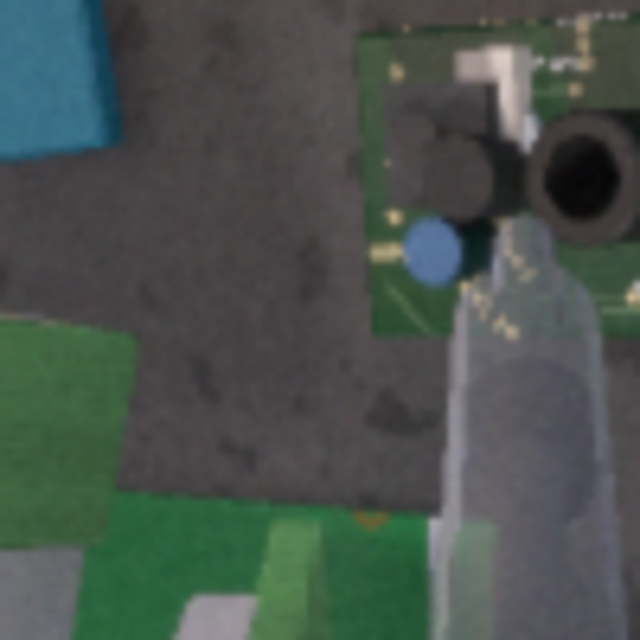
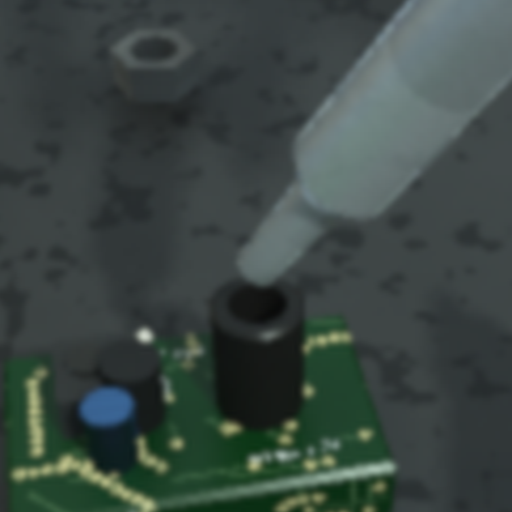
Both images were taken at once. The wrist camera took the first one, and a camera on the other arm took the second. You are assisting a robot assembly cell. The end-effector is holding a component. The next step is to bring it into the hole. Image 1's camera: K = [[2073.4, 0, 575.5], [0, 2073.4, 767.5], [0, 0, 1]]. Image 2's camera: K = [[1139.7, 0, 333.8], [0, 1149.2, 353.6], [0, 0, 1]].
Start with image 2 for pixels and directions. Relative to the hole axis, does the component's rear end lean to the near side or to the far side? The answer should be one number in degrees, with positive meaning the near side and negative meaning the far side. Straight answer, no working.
16
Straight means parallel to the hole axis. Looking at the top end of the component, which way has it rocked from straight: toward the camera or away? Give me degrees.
Toward the camera, 16°
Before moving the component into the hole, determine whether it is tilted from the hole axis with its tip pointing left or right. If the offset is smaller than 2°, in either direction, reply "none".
Left
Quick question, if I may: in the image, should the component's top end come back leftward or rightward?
It should come back 28° leftward.
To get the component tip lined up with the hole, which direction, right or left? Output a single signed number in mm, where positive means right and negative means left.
0.0
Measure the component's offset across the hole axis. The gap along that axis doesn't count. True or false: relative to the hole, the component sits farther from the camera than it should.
False
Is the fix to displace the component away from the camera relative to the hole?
Yes
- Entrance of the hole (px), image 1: (581, 179)
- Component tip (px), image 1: (525, 242)
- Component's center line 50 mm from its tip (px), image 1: (530, 571)
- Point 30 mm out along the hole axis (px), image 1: (382, 190)
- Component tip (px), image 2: (256, 266)
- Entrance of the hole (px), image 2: (257, 303)
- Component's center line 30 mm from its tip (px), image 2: (426, 77)
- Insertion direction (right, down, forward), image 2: [-0.03, 0.72, 0.70]
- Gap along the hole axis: 8.8 mm
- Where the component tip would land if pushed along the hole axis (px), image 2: (258, 331)
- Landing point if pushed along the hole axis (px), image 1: (576, 236)
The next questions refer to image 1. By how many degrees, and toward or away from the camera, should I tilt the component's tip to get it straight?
26 degrees, toward the camera.
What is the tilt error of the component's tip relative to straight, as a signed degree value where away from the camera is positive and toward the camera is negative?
+26°
